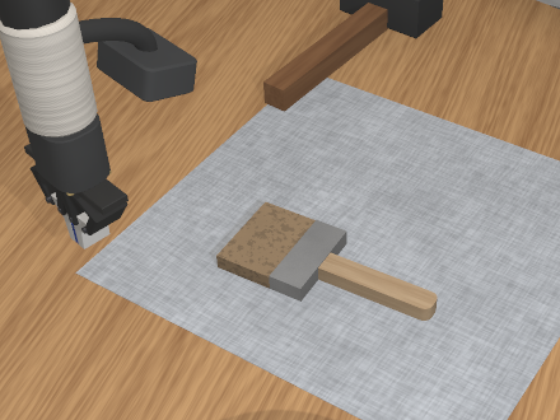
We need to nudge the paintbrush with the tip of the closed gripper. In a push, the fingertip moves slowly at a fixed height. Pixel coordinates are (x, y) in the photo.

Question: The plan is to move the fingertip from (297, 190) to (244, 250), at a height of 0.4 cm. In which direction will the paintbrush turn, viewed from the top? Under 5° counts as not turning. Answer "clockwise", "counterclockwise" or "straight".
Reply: counterclockwise
